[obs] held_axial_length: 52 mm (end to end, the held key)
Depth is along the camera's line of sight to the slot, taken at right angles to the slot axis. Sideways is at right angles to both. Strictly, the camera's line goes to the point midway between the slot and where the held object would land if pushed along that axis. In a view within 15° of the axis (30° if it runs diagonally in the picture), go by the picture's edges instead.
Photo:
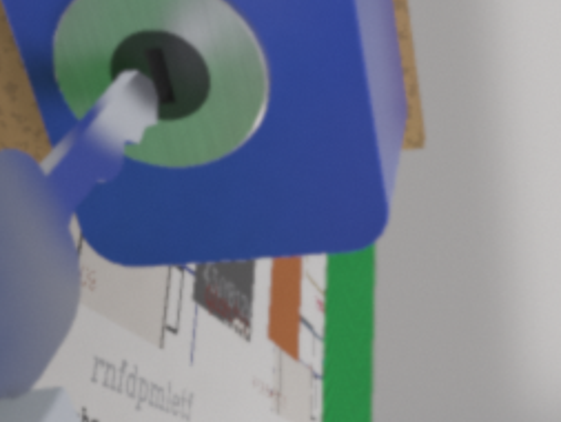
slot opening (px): (160, 76)
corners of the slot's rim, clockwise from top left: (143, 48), (161, 47), (176, 102), (159, 104)
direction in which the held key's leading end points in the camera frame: [-0.01, -0.45, 0.90]
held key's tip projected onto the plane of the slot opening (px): (159, 75)
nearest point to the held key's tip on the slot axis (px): (148, 90)

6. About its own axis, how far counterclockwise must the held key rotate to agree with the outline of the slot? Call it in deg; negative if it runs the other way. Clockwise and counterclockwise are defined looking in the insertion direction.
-3

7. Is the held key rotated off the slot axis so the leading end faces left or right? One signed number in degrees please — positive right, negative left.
0
